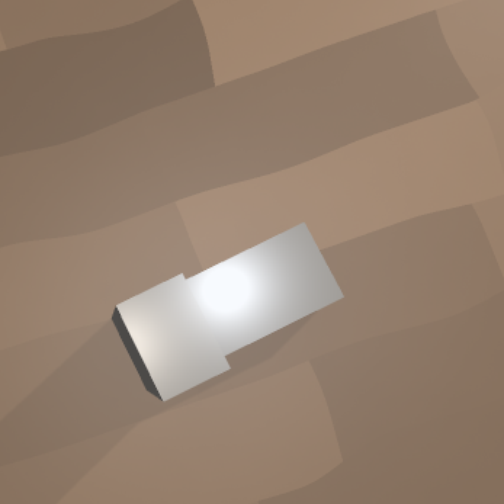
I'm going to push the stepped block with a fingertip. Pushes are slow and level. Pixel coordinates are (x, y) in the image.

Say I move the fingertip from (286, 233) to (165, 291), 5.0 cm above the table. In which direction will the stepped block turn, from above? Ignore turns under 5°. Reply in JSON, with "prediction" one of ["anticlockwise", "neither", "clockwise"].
{"prediction": "anticlockwise"}
